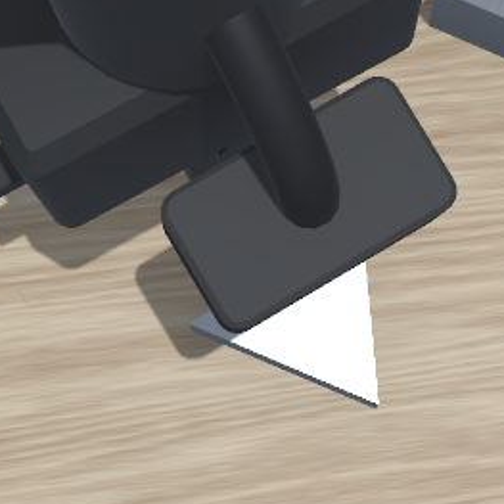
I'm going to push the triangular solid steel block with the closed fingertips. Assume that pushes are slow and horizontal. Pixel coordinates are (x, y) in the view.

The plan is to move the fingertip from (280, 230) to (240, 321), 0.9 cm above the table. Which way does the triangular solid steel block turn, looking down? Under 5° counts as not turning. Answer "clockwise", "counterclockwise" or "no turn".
counterclockwise
